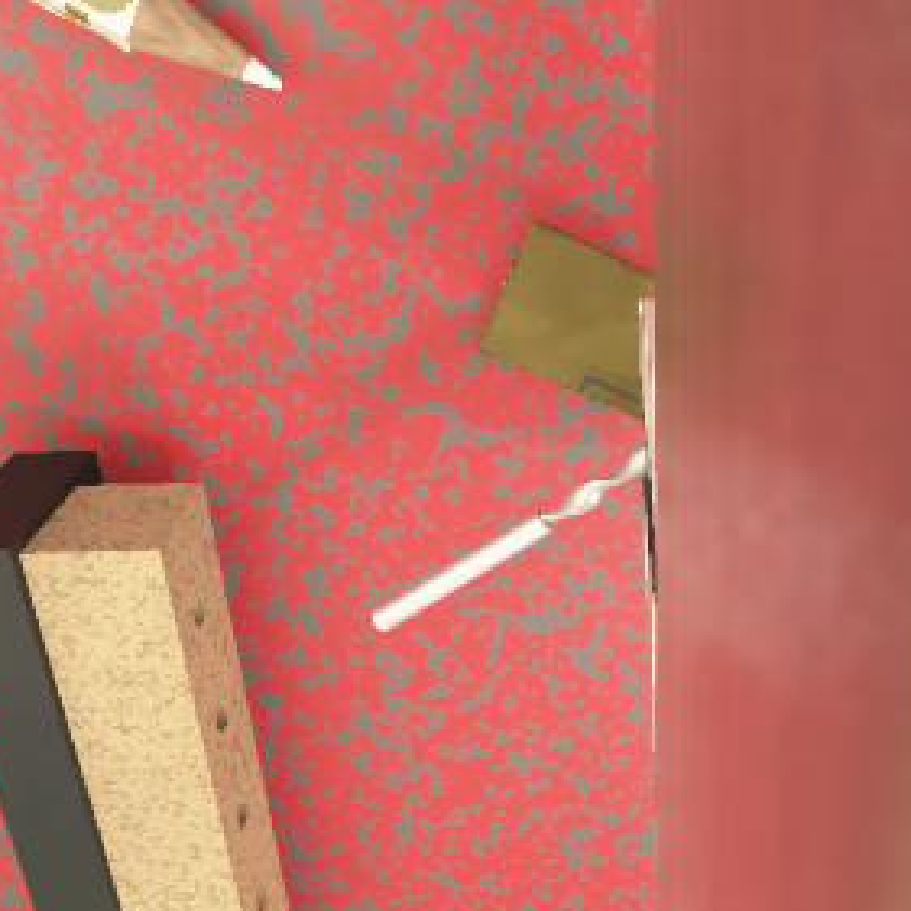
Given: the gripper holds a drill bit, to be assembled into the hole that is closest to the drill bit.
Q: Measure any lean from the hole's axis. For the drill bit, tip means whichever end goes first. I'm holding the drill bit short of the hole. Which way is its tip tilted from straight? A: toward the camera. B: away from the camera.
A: B

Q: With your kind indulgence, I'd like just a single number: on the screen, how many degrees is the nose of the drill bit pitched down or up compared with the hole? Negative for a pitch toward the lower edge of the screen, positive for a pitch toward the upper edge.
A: -27.1°

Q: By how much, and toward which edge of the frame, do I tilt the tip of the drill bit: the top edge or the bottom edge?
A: 27.1° toward the top edge

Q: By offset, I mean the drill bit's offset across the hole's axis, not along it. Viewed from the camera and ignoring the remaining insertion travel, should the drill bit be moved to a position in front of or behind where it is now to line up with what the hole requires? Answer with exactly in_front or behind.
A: behind

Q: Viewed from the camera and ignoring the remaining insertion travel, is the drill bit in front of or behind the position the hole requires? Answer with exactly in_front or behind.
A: in_front

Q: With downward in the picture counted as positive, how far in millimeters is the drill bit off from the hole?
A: +1.9 mm

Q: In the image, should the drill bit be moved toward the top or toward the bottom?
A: Top

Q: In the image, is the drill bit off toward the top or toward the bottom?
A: Bottom
